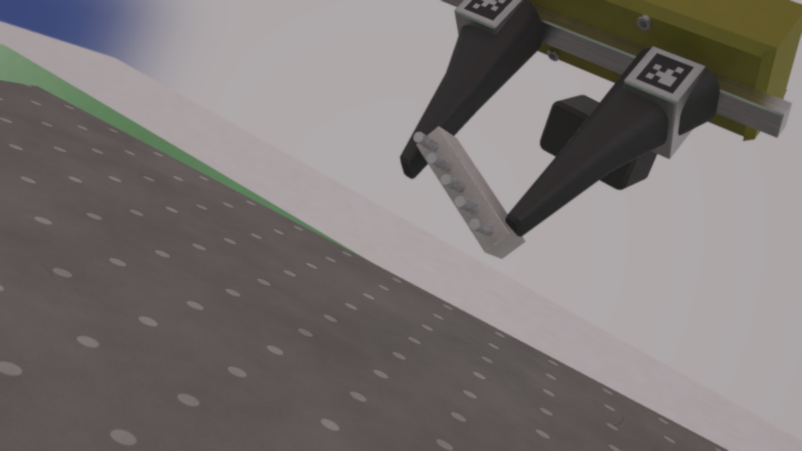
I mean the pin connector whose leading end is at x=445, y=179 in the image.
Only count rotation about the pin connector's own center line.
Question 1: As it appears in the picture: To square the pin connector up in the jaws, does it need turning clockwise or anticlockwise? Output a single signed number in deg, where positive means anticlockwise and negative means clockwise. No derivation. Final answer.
26

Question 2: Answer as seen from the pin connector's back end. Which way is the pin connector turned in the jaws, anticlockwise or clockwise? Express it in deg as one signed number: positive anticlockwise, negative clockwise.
26

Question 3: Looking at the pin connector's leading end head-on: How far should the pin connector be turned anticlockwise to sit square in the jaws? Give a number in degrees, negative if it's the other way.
26

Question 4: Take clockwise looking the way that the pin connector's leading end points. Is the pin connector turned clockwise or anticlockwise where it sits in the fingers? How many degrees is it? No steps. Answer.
26° anticlockwise
